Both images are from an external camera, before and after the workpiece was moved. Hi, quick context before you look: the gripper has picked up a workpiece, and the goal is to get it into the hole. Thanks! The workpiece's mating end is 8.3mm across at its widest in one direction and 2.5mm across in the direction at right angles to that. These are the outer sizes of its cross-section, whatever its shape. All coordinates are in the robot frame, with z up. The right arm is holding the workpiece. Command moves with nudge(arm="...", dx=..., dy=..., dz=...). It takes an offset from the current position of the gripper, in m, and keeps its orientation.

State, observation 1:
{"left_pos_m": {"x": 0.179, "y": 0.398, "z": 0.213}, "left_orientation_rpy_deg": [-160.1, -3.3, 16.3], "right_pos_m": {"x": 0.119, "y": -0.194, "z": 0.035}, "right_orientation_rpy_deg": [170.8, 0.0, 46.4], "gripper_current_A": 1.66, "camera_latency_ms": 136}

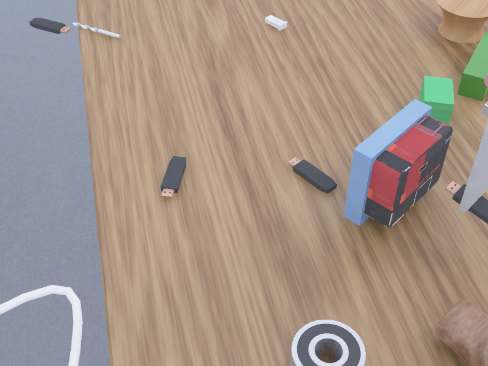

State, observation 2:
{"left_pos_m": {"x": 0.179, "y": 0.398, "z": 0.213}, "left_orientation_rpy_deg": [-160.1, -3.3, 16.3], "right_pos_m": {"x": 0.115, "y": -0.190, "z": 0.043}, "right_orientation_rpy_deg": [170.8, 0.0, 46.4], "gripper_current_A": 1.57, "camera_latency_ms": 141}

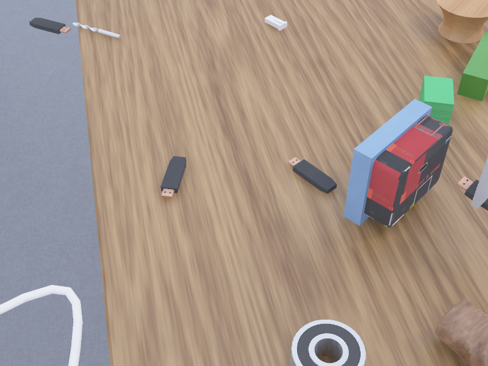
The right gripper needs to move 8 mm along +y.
nudge(arm="right", dx=0.000, dy=0.008, dz=0.000)
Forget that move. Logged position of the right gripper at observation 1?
{"x": 0.119, "y": -0.194, "z": 0.035}
